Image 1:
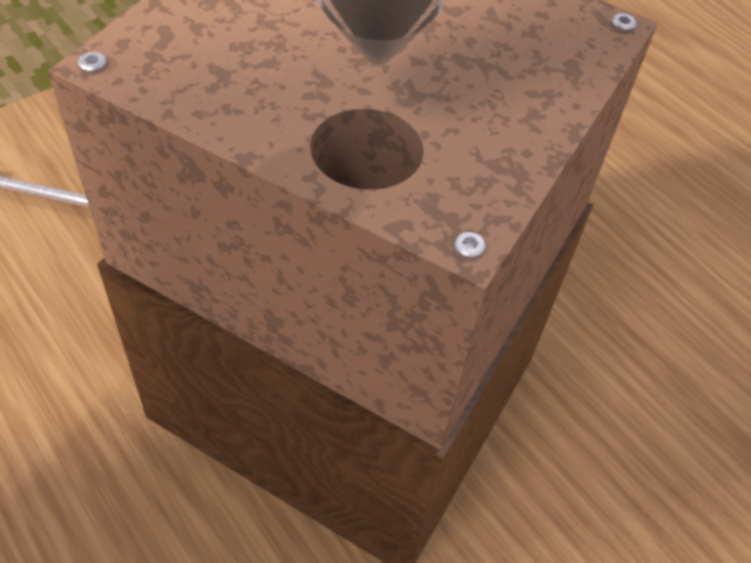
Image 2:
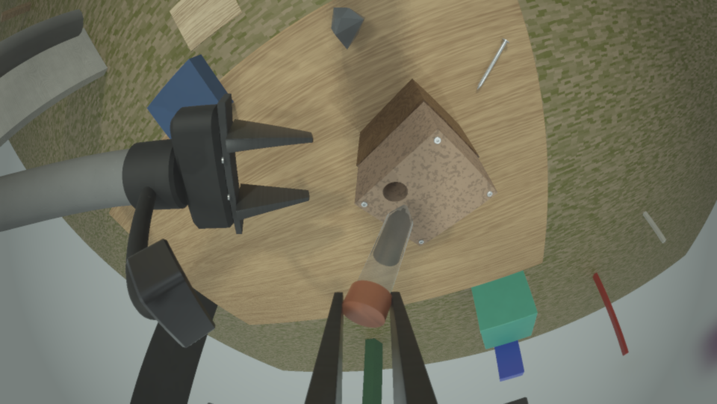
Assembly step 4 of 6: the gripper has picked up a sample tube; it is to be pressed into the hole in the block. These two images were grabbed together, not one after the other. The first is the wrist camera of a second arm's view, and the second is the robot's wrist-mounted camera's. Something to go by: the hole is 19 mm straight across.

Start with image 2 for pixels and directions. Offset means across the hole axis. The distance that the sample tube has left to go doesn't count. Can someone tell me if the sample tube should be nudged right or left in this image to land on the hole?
It should be nudged left.

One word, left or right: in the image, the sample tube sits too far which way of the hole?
right

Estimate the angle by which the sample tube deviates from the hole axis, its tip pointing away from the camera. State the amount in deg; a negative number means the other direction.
8

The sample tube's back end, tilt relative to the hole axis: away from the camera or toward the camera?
toward

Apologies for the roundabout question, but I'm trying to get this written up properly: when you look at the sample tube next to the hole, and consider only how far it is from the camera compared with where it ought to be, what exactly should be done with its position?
Move it closer to the camera

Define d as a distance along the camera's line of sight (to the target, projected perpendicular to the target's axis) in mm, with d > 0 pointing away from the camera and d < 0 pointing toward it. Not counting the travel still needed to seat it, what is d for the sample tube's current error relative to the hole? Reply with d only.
3

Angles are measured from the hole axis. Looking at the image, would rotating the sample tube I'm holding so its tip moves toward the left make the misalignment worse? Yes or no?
No
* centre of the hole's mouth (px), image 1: (367, 147)
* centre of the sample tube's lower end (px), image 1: (377, 52)
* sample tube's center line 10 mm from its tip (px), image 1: (379, 13)
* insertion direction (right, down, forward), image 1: [-0.07, 0.60, 0.80]
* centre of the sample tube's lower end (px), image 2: (404, 207)
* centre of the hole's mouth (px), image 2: (395, 192)
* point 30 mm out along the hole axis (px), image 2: (397, 220)
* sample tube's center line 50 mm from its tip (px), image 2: (385, 257)
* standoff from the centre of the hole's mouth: 15 mm
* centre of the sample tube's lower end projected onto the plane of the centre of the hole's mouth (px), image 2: (403, 194)
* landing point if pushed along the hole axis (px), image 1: (372, 122)

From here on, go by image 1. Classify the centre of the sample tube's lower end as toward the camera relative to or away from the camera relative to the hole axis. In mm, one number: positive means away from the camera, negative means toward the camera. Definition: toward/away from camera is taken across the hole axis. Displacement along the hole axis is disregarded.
6

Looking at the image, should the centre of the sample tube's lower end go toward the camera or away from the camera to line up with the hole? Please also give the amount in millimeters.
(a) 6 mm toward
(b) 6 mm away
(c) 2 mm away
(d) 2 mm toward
a
